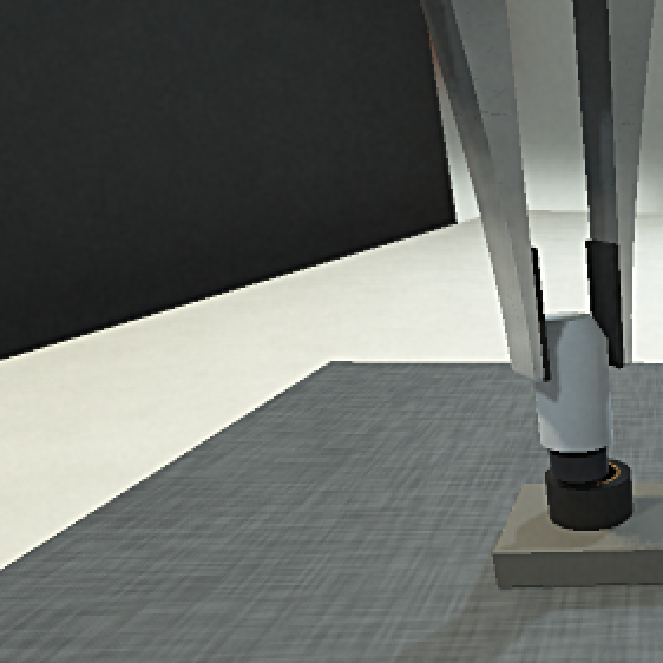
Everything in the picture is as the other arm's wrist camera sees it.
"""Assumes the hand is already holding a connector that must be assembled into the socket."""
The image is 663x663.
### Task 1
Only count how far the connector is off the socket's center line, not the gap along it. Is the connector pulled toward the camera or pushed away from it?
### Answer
pulled
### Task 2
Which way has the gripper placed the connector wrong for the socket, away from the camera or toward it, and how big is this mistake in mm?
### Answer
Toward the camera, 5.6 mm.
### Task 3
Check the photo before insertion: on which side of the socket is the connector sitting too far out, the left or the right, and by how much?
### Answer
The left, 2.6 mm
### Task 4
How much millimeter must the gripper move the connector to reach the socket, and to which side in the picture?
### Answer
2.6 mm to the right
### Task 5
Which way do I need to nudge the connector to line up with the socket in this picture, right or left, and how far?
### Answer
Right, 2.6 mm
